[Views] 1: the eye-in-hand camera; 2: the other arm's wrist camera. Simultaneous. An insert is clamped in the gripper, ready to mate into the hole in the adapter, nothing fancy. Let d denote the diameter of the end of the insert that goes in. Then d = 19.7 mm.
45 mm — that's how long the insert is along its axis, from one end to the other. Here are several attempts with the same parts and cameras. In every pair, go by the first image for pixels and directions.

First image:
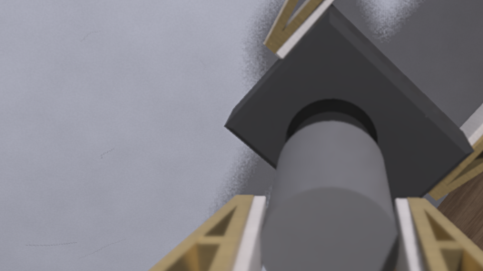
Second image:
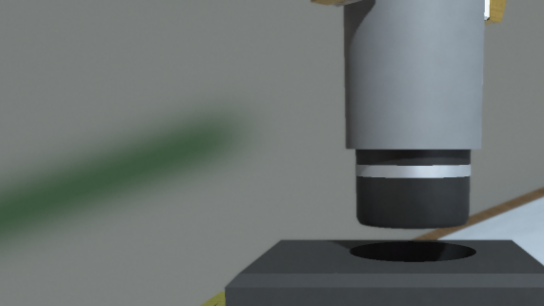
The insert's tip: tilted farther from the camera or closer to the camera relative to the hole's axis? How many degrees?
0 deg

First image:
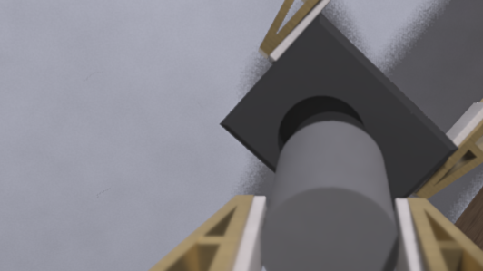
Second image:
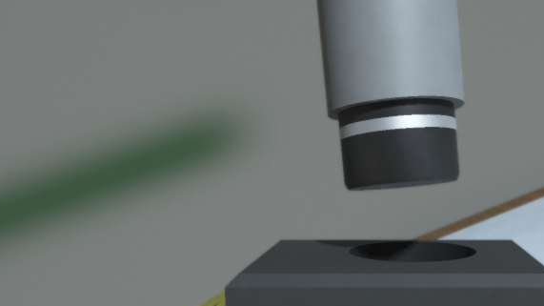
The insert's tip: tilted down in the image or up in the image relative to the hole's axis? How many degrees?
up, 8 deg
